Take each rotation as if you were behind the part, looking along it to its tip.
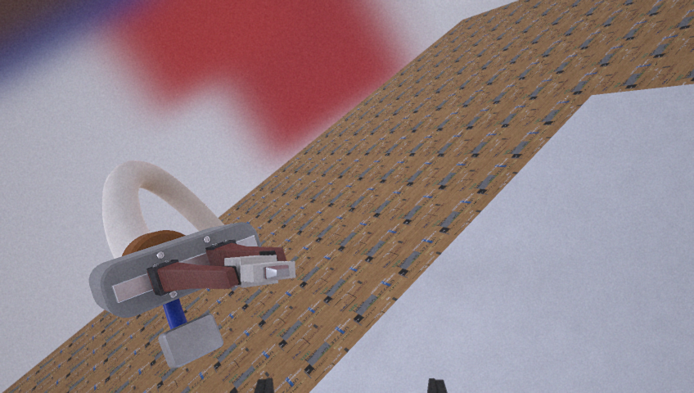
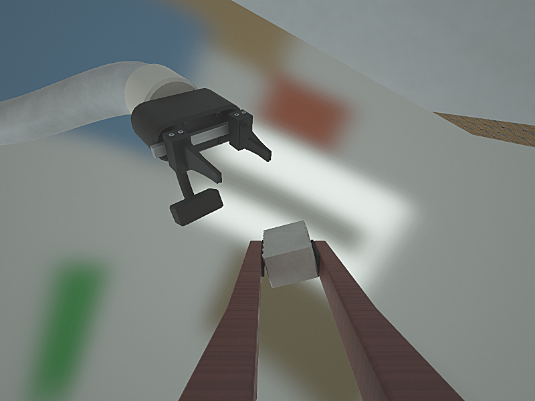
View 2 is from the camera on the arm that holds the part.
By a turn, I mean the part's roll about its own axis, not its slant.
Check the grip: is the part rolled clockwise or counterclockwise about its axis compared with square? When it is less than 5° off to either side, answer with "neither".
Counterclockwise
